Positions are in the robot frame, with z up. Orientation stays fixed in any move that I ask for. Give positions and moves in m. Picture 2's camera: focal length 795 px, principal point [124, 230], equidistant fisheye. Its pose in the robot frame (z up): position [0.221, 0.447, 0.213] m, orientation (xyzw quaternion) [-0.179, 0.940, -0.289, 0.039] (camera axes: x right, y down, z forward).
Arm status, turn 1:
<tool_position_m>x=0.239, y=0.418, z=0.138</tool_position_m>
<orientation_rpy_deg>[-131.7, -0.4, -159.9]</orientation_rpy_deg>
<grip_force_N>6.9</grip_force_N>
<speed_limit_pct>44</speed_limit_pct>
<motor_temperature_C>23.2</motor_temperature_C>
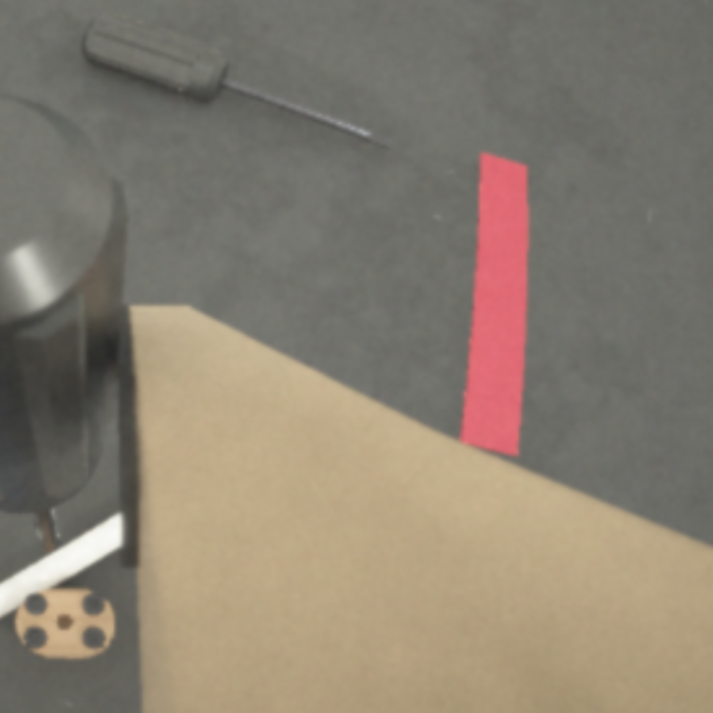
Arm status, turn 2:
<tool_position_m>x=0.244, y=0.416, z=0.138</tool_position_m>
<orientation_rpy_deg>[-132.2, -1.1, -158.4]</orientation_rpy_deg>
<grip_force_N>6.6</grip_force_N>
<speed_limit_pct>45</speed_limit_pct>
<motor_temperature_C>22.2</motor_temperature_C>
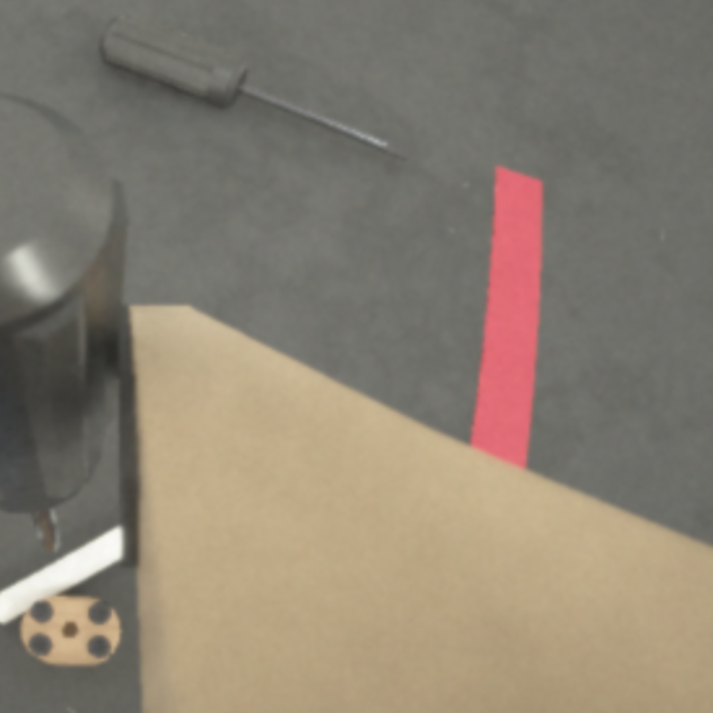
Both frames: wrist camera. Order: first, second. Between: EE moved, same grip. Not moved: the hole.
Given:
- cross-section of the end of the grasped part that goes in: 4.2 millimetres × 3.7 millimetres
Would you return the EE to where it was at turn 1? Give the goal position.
x=0.239, y=0.418, z=0.138
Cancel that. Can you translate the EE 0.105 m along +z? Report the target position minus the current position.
x=0.000, y=0.000, z=0.105
